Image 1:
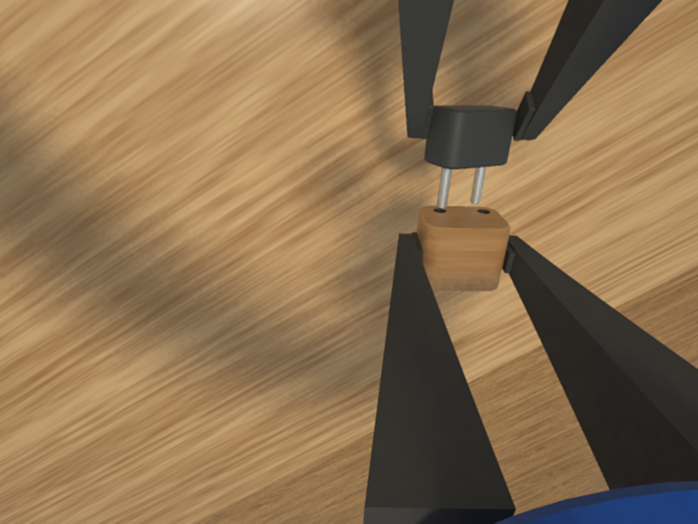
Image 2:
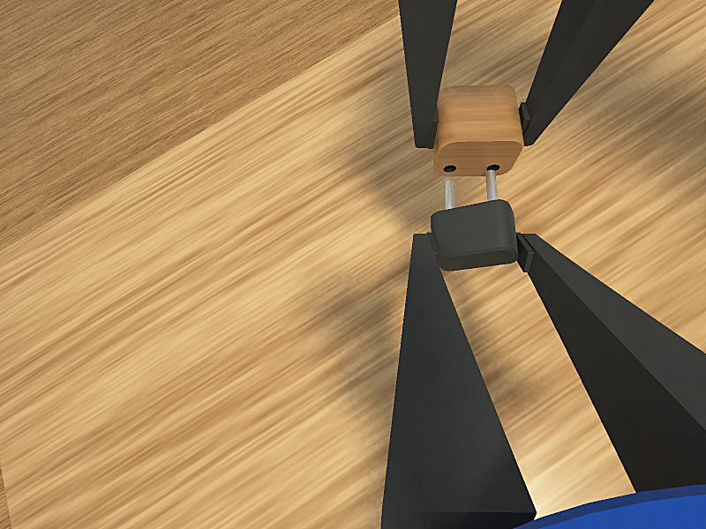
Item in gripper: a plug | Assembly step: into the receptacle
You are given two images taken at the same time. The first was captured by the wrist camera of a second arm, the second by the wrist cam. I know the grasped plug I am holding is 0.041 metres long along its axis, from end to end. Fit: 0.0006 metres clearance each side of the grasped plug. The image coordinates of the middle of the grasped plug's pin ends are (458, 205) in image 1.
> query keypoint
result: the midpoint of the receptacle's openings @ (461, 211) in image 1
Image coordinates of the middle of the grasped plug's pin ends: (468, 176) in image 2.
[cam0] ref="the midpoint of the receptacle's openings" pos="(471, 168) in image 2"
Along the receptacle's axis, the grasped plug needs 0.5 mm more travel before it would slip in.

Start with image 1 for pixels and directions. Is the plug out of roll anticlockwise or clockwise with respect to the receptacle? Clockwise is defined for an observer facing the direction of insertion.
anticlockwise
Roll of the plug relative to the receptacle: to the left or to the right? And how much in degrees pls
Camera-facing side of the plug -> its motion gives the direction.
right, 27 degrees
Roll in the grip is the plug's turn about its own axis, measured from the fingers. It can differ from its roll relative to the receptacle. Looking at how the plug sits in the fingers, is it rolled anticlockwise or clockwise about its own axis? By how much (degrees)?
anticlockwise, 29 degrees
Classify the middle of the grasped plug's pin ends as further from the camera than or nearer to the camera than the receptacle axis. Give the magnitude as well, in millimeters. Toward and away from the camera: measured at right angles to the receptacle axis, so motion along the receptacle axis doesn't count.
further, 5.6 mm
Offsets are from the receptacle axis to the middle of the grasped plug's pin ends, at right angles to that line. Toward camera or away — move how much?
5.6 mm toward the camera.
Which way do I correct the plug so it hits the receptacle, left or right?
right
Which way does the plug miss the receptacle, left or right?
left
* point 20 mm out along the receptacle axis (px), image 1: (468, 165)
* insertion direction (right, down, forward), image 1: [-0.02, 0.89, 0.45]
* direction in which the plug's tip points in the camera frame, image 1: [-0.04, 0.91, 0.42]
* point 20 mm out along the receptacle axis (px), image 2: (475, 208)
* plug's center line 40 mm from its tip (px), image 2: (474, 259)
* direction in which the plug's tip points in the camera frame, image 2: [0.03, -0.94, 0.33]
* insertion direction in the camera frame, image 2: [0.02, -0.93, 0.36]
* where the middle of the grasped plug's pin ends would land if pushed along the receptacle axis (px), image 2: (468, 175)
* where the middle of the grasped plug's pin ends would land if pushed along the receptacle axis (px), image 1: (458, 206)
